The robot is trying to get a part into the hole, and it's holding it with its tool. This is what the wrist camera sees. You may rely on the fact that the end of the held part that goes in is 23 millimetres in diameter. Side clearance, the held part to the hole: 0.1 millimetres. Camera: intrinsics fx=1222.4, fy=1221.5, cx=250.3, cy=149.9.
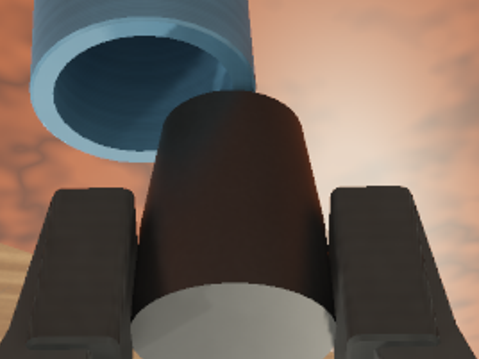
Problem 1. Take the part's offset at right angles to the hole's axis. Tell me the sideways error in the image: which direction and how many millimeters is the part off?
Right, 11.2 mm
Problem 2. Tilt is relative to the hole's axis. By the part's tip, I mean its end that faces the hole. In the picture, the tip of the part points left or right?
right
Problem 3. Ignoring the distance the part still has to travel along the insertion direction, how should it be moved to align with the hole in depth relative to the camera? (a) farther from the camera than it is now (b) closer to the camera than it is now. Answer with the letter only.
b
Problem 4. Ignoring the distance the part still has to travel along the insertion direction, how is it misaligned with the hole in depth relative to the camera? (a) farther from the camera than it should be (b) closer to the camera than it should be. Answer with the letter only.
a
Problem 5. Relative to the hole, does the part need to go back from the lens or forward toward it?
Forward toward the lens, 5.4 mm.
